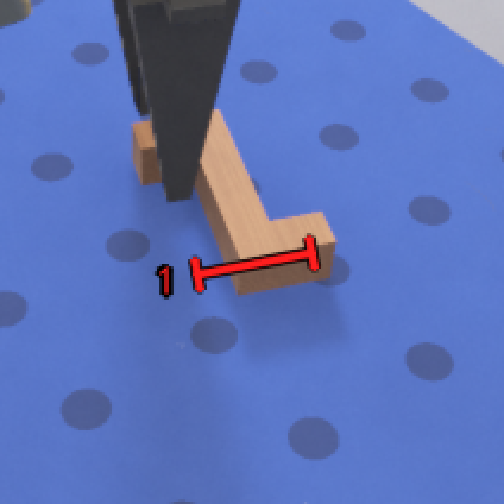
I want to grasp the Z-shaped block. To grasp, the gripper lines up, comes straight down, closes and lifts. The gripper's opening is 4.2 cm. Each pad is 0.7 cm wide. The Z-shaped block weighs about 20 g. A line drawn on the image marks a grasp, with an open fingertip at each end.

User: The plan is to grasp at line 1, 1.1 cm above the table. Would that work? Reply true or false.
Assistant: false
